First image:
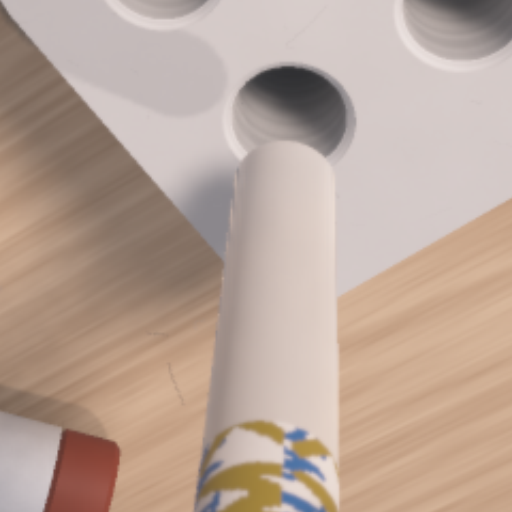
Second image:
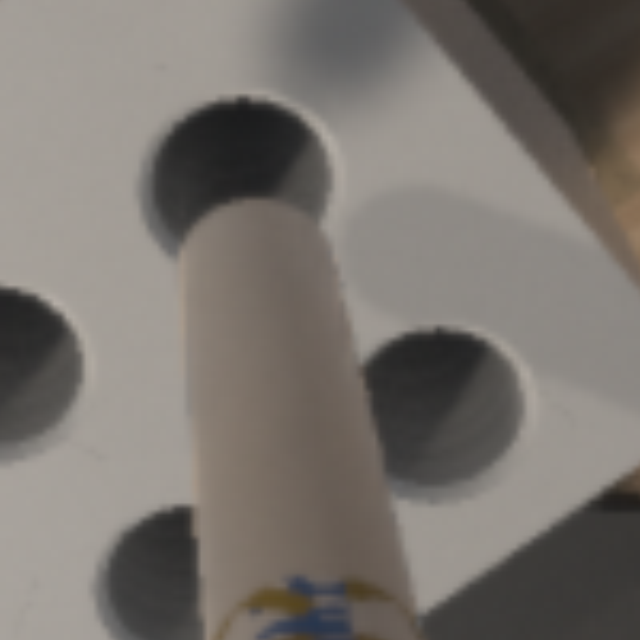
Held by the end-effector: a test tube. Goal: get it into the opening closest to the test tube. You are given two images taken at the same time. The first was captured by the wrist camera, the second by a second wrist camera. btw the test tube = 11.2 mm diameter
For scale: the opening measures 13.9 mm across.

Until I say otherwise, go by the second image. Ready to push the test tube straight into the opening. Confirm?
Yes. It's lined up and straight, so push it straight in.
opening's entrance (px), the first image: [288, 122]
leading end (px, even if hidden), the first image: [285, 181]
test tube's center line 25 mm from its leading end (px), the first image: [278, 307]
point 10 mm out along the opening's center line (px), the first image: [286, 161]
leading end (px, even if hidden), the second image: [255, 267]
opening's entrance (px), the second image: [242, 187]
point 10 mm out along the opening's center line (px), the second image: [249, 240]
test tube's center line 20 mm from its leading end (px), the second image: [275, 399]
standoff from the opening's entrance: 14.8 mm
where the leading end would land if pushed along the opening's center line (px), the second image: [243, 187]
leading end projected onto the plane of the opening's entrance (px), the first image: [287, 122]
